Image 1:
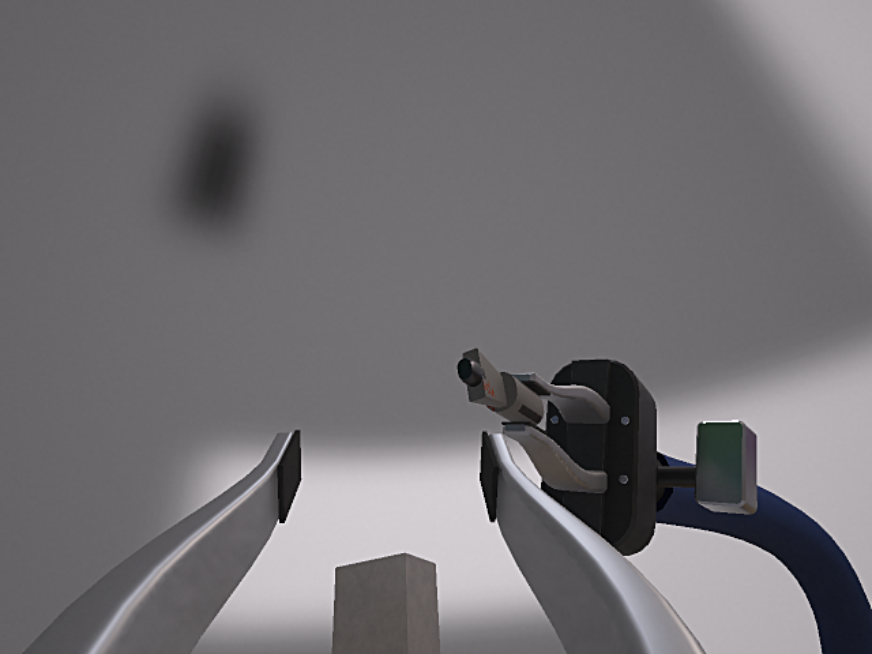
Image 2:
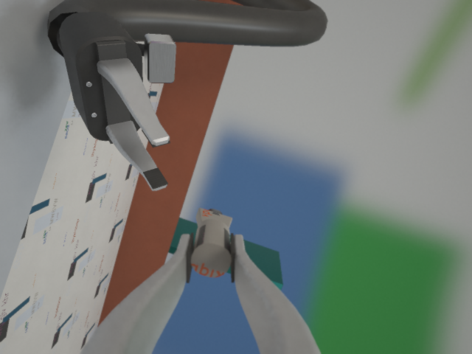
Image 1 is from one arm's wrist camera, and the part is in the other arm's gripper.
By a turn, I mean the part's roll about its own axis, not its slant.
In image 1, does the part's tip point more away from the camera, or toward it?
Toward
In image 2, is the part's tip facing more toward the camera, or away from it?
Away
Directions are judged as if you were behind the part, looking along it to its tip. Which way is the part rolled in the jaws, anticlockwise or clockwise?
Clockwise
